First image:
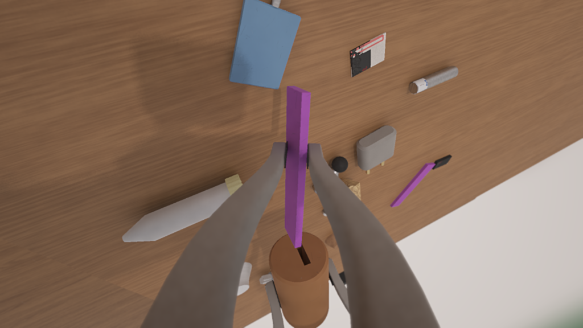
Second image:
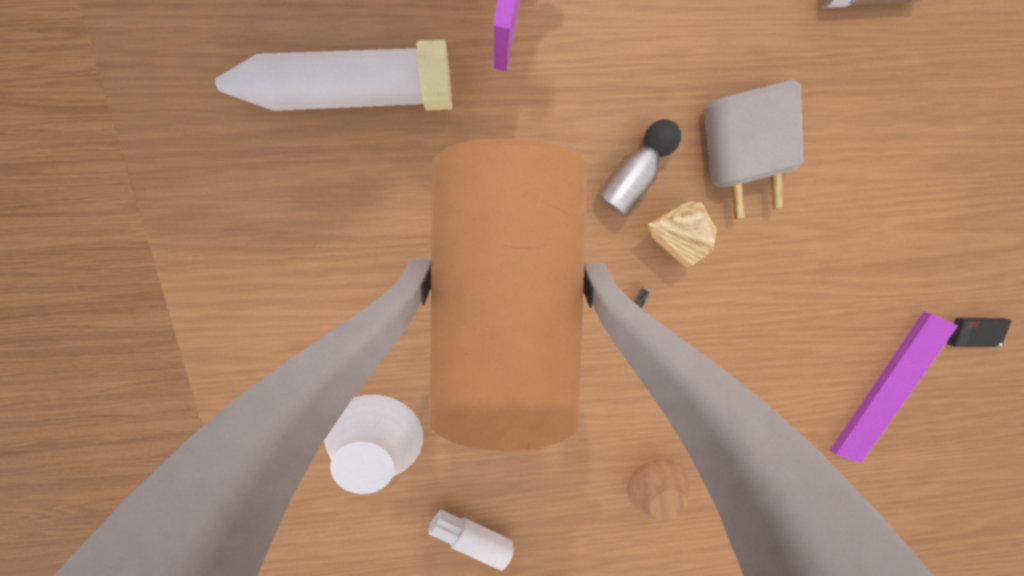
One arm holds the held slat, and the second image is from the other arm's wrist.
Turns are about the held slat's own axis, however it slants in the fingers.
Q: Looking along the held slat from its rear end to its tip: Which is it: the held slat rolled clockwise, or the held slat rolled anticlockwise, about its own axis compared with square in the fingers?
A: Anticlockwise
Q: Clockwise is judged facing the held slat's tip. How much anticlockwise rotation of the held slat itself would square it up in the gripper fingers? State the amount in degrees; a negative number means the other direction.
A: 23
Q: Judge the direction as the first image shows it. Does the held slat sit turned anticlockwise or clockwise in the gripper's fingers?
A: Anticlockwise
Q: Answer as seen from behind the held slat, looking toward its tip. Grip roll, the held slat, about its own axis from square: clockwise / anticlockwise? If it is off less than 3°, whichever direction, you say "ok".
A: Anticlockwise
